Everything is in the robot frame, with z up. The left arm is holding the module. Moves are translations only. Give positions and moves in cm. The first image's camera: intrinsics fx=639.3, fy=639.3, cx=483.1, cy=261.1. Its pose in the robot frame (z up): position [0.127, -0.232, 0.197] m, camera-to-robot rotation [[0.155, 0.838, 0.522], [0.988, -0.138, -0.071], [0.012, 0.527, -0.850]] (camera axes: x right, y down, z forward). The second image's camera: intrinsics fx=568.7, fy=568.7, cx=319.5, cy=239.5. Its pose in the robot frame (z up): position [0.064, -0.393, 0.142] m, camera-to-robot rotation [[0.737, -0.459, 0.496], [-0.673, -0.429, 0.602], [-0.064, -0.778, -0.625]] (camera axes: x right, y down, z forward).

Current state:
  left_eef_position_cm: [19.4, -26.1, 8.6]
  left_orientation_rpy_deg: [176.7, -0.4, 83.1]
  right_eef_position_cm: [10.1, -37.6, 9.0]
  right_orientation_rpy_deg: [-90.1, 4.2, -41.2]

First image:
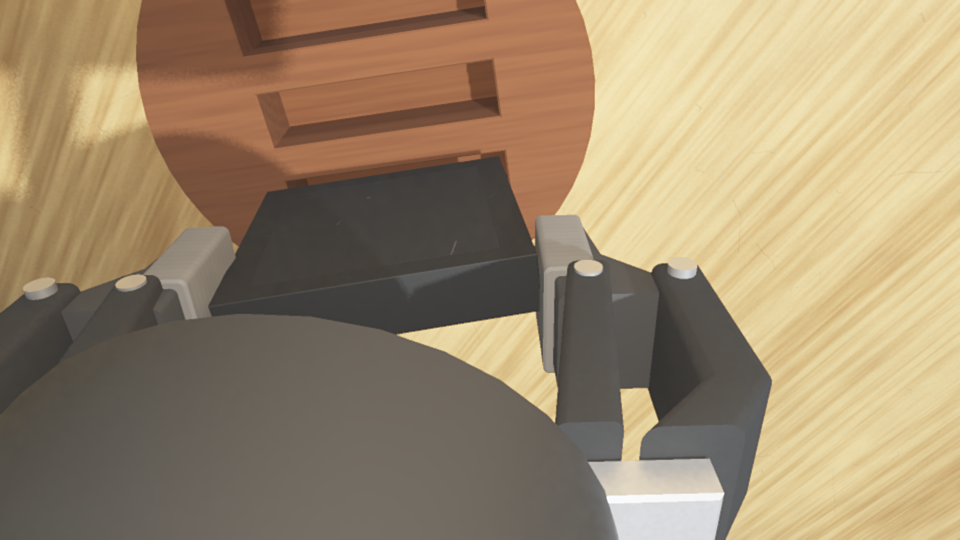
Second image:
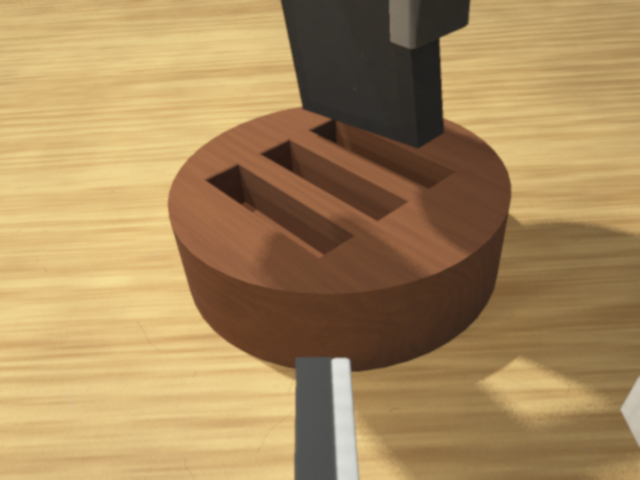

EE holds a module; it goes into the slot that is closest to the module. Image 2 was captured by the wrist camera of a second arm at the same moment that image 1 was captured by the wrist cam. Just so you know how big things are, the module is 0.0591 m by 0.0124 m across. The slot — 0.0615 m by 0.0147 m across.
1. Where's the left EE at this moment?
[19.4, -26.1, 8.6]
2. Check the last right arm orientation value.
[-90.1, 4.2, -41.2]
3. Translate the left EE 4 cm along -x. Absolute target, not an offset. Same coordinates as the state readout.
[15.4, -26.1, 8.6]
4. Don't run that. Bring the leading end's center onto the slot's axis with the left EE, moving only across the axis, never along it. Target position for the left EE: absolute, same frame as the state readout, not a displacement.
[19.9, -26.1, 8.6]
